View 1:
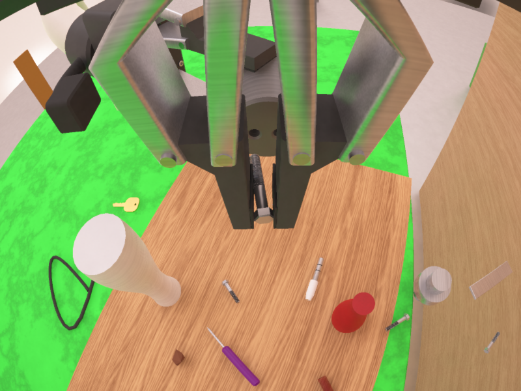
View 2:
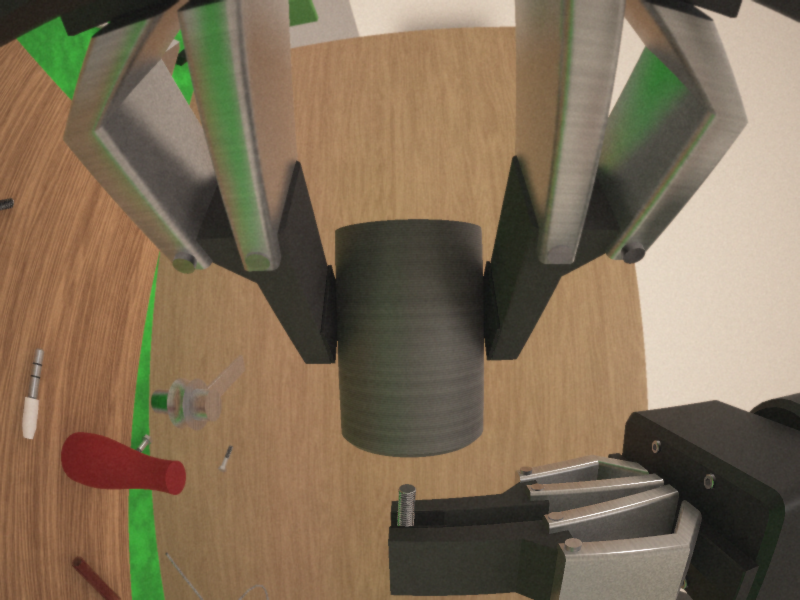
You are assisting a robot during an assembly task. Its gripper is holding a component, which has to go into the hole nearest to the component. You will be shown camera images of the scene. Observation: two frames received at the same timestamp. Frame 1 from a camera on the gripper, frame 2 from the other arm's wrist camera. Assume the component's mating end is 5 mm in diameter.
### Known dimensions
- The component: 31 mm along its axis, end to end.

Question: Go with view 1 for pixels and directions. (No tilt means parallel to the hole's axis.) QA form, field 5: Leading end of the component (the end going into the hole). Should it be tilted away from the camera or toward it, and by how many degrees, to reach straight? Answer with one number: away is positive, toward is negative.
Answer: 3°

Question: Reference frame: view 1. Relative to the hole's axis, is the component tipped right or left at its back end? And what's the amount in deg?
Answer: 8° right

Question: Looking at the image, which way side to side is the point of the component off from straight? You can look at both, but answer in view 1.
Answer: Left
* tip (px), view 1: (254, 157)
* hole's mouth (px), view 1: (254, 134)
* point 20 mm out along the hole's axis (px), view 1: (254, 166)
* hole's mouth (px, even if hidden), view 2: (406, 440)
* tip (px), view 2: (407, 488)
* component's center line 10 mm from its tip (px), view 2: (405, 515)
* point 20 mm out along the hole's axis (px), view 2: (407, 504)
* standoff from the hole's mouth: 14.7 mm
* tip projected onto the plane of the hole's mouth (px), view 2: (406, 440)
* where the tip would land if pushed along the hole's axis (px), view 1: (254, 134)

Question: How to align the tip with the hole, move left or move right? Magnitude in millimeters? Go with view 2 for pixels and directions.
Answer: 0.1 mm left
